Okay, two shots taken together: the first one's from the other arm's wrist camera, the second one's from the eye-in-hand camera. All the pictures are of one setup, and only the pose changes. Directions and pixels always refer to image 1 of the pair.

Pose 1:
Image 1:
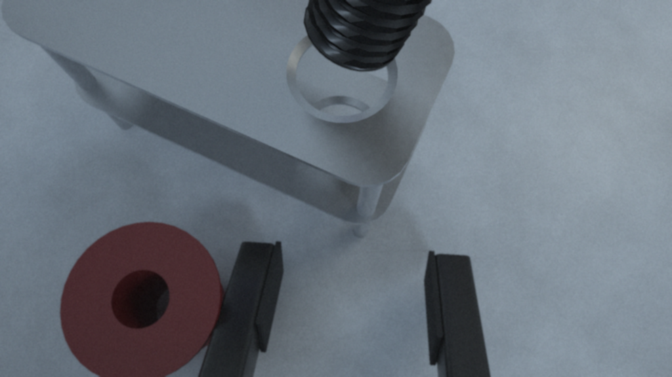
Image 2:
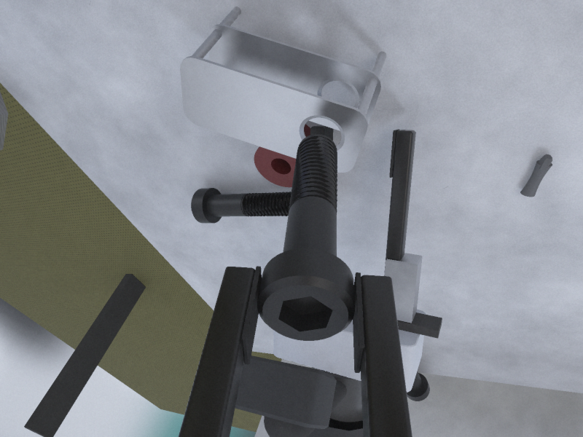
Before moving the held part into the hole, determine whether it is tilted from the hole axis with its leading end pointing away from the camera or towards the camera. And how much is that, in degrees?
8.6 degrees towards
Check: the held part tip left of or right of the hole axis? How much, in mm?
1.7 mm right
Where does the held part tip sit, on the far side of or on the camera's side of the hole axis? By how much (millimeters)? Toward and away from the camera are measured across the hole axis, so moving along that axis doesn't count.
0.7 mm to the far side
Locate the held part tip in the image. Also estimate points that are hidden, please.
(352, 32)
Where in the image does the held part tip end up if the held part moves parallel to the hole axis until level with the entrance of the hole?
(350, 69)
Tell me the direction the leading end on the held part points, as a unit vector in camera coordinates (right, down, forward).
[-0.28, 0.41, 0.87]

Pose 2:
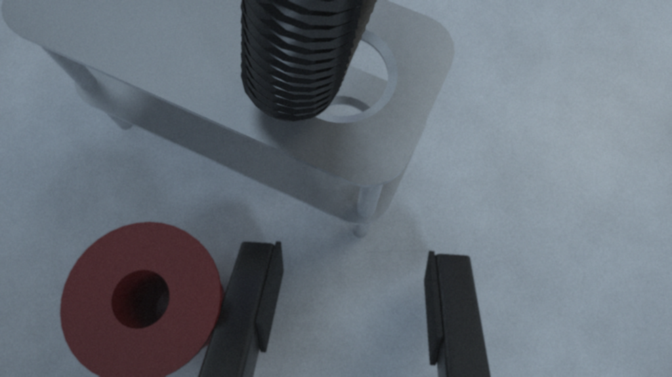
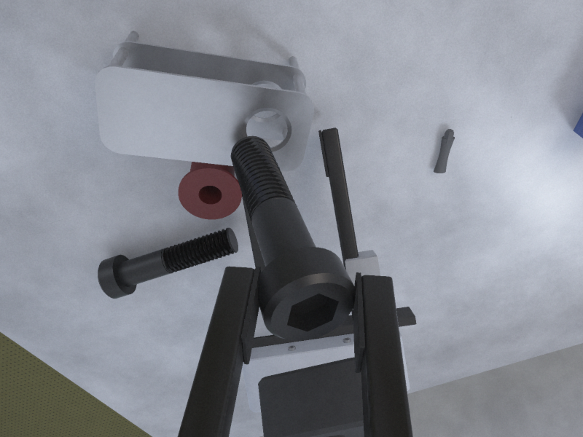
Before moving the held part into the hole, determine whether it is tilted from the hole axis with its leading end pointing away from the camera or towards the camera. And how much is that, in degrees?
3.3 degrees away
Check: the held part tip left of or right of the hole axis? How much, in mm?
10.8 mm left
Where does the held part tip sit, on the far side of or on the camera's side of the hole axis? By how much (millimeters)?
4.9 mm to the camera's side
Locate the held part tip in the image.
(290, 78)
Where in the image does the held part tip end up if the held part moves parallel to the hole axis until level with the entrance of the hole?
(293, 94)
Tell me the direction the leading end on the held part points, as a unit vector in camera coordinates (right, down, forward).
[-0.18, 0.25, 0.95]

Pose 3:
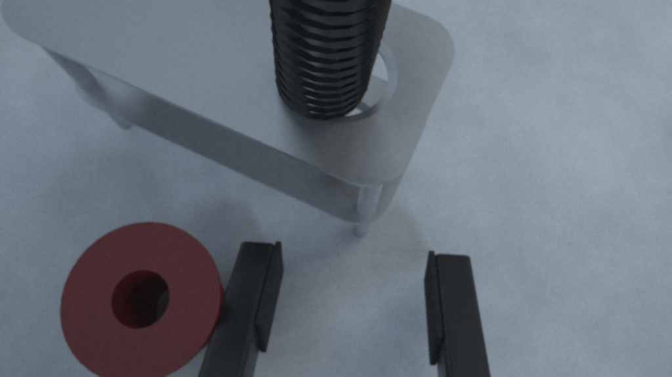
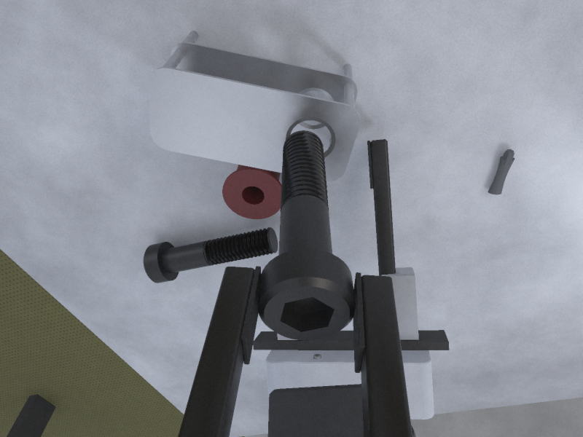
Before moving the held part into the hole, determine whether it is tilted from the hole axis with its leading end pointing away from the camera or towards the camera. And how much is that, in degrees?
1.1 degrees away
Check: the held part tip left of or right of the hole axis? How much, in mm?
4.4 mm left
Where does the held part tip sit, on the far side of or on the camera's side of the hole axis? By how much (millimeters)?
2.7 mm to the camera's side
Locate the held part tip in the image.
(322, 81)
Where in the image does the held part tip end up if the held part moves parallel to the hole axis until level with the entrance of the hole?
(322, 83)
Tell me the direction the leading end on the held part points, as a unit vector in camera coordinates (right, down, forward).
[-0.07, 0.28, 0.96]
